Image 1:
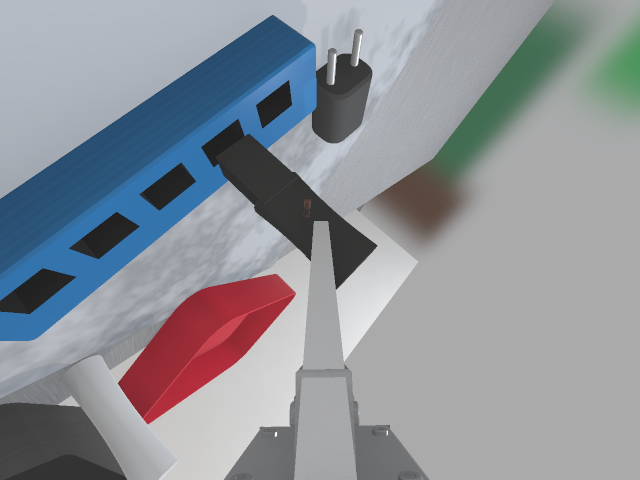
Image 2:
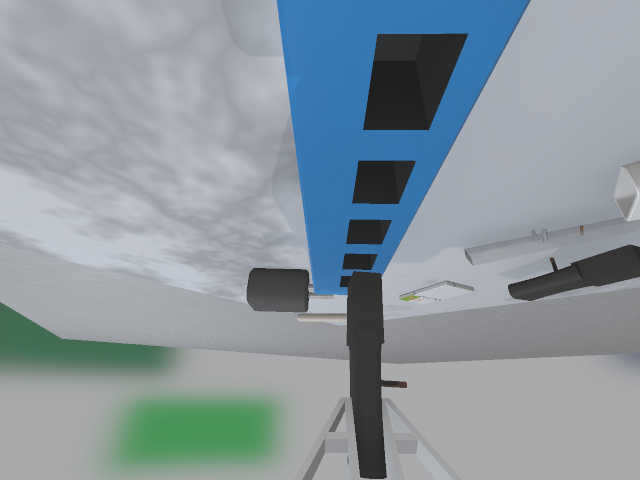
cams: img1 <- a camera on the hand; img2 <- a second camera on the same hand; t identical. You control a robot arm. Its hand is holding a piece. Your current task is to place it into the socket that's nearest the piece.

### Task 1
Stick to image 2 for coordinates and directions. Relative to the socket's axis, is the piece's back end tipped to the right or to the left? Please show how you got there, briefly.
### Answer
Tip at [363, 278]
50 mm back along its center line: [365, 427]
If it were straight, that would be at [369, 427]
The difference has a component of 4.7 px to the left
At about 3.17 px/mm, that's 4.7 / 3.17 = 1.5 mm
Its back end leans asin(1.5 / 50) = 2° that way, so its tip points to the right
=> left
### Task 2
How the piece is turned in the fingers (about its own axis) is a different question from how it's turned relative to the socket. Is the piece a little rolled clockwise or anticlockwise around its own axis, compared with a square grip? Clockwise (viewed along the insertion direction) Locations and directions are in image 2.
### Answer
clockwise
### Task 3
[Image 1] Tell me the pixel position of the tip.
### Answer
[235, 154]
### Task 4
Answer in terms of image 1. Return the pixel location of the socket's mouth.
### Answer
[225, 144]
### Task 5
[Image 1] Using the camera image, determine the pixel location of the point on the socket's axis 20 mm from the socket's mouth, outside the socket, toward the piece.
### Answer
[261, 175]
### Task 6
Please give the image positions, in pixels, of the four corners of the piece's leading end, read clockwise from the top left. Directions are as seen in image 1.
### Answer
[215, 156], [247, 134], [252, 152], [222, 173]
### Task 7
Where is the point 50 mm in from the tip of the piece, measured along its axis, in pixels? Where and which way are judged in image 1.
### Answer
[333, 245]
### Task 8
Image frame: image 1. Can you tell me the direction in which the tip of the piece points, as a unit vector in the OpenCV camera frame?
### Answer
[-0.72, -0.67, 0.19]
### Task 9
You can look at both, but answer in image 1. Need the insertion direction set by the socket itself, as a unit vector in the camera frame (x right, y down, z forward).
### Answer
[-0.72, -0.66, 0.22]
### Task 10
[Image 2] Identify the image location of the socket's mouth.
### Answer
[358, 262]
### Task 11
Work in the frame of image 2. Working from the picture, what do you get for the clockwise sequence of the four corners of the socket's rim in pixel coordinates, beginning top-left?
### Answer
[344, 253], [377, 254], [371, 269], [342, 269]
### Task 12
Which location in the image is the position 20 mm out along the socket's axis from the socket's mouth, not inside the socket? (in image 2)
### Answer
[360, 311]
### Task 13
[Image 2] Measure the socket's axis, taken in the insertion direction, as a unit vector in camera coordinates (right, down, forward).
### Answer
[0.03, -0.90, 0.44]
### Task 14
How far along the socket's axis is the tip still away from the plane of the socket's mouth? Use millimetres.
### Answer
7.2 mm
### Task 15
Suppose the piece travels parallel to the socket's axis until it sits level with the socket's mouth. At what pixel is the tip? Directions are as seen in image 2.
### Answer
[362, 261]
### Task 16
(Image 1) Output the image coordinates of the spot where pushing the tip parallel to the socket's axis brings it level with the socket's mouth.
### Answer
[222, 142]
